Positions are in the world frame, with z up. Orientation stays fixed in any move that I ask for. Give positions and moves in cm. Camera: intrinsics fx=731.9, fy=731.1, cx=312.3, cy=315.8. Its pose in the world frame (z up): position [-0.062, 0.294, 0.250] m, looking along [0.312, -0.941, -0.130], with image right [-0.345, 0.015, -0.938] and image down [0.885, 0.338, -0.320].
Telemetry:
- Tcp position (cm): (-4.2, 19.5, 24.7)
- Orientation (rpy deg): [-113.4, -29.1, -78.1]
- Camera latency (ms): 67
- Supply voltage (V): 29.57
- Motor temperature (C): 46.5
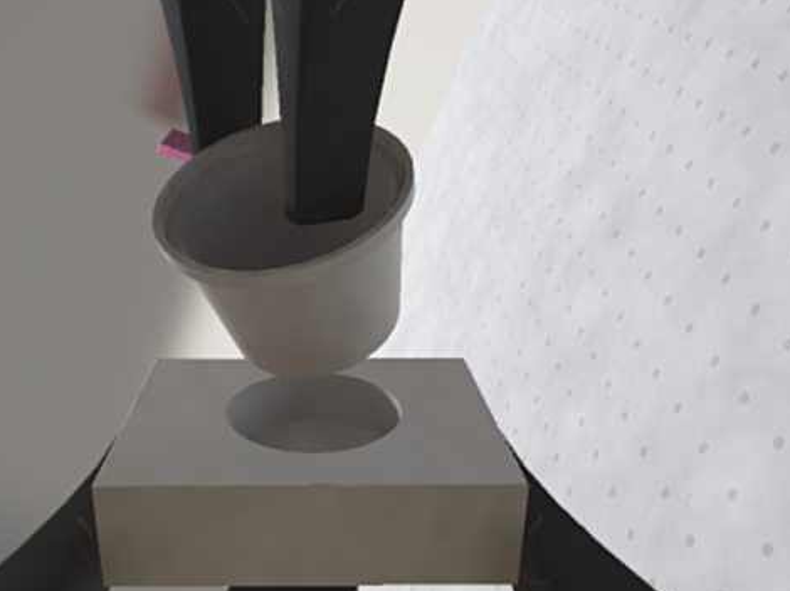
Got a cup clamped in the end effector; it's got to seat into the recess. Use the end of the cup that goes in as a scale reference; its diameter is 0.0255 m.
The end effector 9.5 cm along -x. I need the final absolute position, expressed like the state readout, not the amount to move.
(-13.7, 19.5, 24.7)
